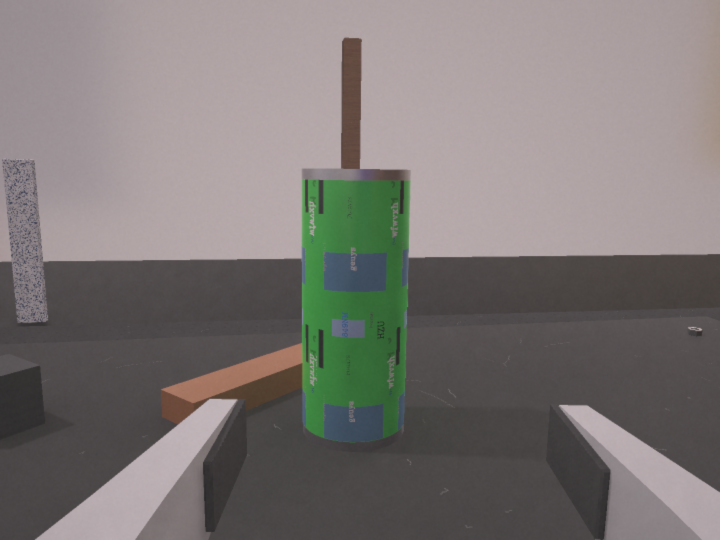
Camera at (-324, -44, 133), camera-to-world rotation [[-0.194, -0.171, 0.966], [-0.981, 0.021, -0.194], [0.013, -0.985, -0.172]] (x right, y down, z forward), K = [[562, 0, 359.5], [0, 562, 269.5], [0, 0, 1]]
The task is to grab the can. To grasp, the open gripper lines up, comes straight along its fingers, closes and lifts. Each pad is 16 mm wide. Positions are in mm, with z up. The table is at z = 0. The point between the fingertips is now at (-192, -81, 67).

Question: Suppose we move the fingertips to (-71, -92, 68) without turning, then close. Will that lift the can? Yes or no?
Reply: No

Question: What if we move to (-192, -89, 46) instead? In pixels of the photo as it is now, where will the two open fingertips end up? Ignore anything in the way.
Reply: (277, 498) and (568, 503)

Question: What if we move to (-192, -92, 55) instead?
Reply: (288, 465) and (580, 470)

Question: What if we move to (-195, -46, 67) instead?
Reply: (97, 443) and (419, 449)

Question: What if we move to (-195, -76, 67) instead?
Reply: (227, 434) and (536, 439)
